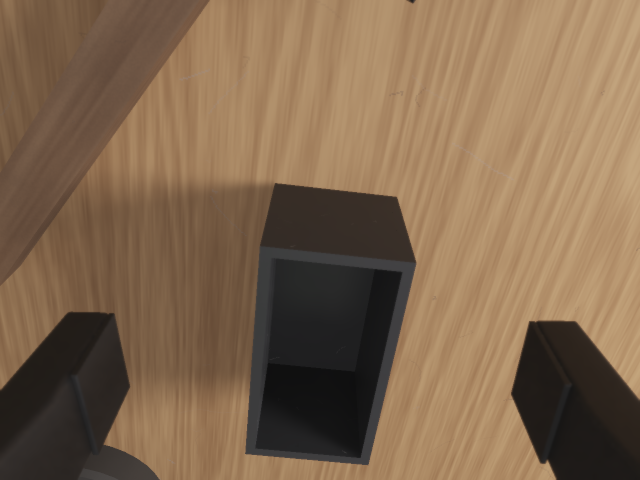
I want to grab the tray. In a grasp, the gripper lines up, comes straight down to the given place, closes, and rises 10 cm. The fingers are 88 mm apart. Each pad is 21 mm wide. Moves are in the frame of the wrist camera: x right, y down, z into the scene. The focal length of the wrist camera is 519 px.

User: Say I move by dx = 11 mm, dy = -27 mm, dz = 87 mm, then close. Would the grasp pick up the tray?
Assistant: Yes.

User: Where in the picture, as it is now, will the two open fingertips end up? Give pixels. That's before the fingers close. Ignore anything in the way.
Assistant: (235, 234) and (461, 238)

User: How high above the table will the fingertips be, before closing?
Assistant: 26 mm
